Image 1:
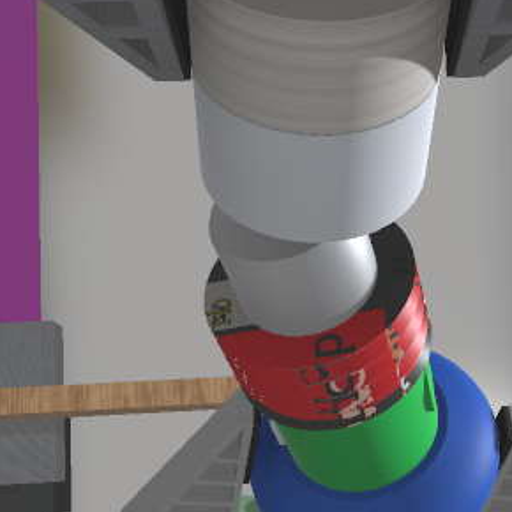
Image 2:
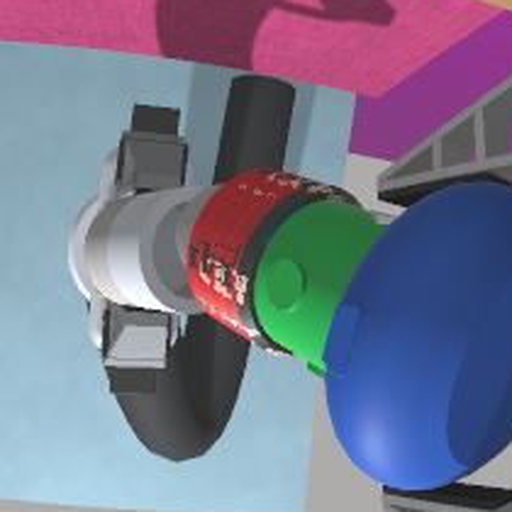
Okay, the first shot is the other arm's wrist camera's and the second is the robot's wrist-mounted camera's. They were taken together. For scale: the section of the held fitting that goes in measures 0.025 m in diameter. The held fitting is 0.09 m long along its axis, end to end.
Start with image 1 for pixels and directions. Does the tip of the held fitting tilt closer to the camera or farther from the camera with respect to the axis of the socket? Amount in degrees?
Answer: 1° closer
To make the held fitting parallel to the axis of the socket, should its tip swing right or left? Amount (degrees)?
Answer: 15° right
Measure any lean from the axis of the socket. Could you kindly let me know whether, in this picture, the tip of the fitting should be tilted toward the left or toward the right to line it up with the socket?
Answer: The tip should be tilted toward the right.
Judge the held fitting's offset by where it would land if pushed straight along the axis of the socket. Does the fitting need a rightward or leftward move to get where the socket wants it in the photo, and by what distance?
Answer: Rightward, 5 mm
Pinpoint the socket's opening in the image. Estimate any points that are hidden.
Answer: [313, 161]
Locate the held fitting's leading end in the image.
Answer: [280, 205]
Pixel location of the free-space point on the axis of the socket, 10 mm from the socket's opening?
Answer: [311, 208]
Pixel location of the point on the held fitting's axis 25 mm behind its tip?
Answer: [316, 301]
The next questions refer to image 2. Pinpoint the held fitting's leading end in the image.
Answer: [216, 230]
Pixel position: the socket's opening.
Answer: [194, 250]
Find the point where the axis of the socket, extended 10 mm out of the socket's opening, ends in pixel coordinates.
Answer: [215, 250]
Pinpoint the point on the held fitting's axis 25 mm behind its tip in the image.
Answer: [273, 255]
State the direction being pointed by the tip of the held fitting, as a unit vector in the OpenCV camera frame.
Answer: [-0.73, -0.37, 0.58]
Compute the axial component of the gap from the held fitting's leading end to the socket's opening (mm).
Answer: 9
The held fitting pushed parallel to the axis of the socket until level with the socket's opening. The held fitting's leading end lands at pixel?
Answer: [196, 231]
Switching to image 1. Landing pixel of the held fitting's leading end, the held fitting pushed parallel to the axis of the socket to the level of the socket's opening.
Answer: [279, 161]
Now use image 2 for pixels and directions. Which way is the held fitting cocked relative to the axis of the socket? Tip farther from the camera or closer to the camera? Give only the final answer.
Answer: farther
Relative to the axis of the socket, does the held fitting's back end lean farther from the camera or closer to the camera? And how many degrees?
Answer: 2° closer
